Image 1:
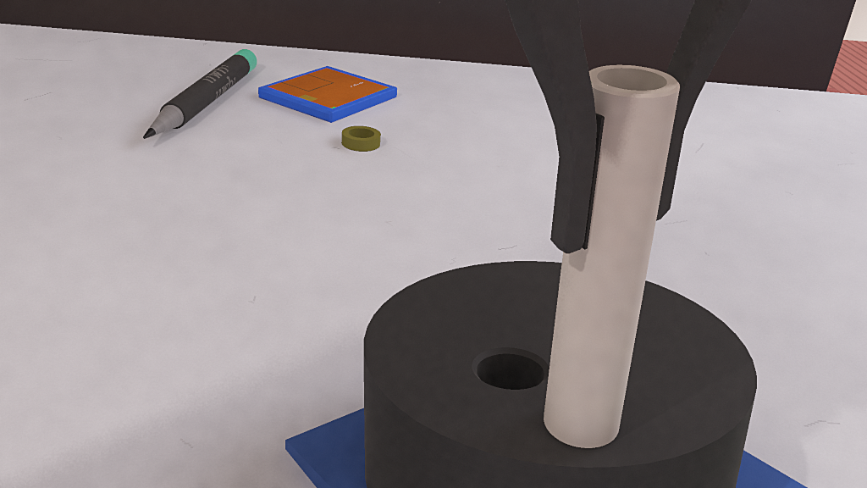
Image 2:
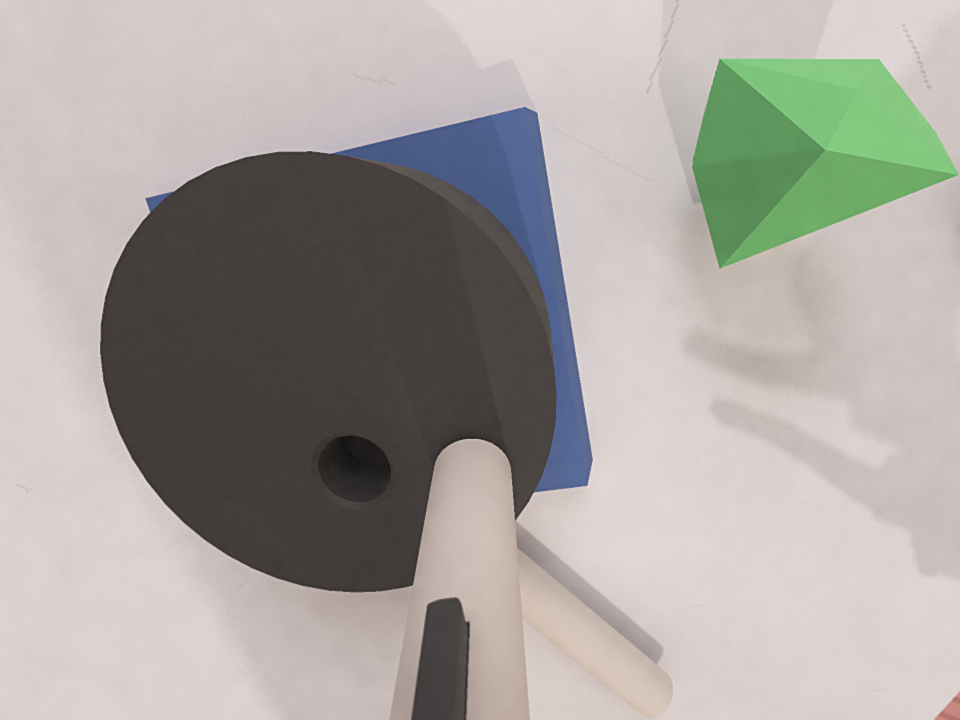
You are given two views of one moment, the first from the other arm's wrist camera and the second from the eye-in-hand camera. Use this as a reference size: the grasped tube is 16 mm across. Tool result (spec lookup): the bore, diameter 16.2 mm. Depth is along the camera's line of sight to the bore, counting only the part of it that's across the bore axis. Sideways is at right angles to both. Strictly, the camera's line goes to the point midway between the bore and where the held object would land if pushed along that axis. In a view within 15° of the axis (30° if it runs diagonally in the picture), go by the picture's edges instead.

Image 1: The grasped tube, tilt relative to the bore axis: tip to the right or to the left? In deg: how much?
1° left
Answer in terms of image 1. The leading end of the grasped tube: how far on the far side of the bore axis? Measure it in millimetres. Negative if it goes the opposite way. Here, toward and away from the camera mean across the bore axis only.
-20.0
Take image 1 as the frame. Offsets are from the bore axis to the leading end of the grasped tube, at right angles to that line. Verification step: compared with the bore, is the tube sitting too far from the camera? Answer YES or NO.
NO
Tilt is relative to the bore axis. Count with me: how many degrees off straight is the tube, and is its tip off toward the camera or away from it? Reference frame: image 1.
6 degrees, away from the camera.
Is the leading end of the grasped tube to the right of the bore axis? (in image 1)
yes
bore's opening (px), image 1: (510, 367)
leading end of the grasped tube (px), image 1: (581, 421)
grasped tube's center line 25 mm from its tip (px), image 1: (595, 325)
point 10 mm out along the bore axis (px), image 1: (513, 331)
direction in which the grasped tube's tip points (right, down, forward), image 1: [-0.03, 0.87, 0.50]
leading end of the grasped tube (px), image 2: (472, 473)
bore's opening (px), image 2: (352, 472)
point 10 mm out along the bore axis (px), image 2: (335, 497)
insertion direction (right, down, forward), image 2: [0.10, -0.30, 0.95]
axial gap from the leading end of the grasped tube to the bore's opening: 1.2 mm
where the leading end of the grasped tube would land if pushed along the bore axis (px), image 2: (473, 470)
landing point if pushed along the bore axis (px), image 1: (580, 426)
